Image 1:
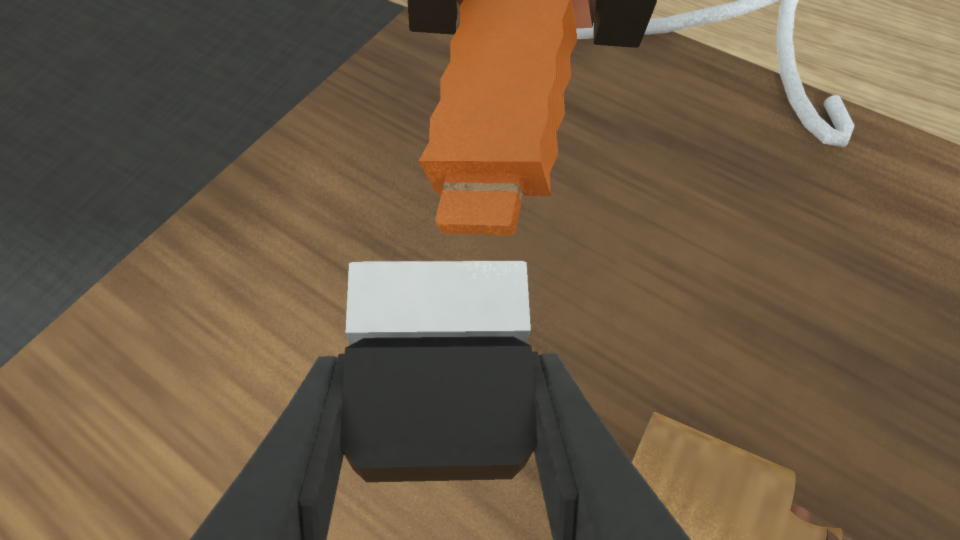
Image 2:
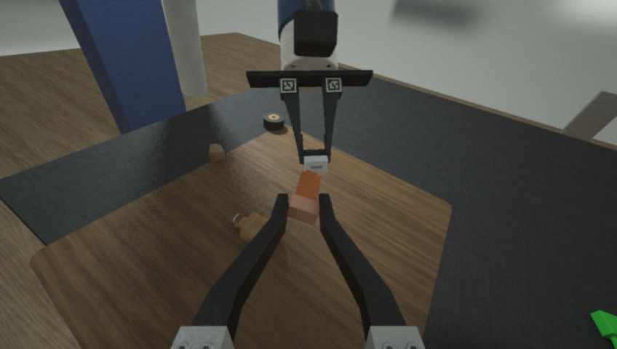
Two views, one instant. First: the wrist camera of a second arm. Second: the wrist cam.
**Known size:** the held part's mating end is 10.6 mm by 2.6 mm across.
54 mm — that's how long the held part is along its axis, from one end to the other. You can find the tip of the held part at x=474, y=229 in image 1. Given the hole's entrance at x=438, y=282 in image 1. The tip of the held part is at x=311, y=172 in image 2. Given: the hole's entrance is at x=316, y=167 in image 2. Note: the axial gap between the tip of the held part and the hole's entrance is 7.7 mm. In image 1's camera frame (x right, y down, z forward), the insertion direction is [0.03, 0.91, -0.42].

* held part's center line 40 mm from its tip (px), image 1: x=522, y=9
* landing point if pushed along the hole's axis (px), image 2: x=311, y=167
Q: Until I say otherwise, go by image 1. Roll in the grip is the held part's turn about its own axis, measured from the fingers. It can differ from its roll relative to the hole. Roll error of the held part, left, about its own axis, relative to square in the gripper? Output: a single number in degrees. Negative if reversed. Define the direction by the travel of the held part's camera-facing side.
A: +18
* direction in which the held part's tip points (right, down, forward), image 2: [0.14, -0.56, 0.82]
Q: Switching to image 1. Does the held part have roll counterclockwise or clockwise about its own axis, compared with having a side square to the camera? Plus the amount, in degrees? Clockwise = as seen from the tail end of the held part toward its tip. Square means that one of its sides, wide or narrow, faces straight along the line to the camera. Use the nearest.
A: clockwise, 21 degrees
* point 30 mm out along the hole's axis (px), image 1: x=437, y=94
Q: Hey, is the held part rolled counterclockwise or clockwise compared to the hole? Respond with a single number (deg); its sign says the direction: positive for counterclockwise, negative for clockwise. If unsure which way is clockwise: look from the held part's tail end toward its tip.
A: -17
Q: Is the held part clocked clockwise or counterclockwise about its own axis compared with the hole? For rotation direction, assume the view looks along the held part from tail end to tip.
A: clockwise
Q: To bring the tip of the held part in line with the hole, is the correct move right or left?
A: left
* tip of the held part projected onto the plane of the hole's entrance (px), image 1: x=475, y=282
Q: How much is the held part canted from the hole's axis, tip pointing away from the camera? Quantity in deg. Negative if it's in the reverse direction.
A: -1
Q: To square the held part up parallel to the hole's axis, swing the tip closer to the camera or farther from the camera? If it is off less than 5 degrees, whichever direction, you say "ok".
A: ok
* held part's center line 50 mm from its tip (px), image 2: x=302, y=212
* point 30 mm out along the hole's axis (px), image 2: x=320, y=187
